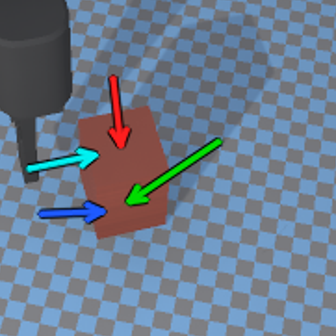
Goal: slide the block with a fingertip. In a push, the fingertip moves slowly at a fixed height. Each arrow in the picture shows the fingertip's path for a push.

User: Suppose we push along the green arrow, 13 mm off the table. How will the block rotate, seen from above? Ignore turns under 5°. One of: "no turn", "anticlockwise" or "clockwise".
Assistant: clockwise
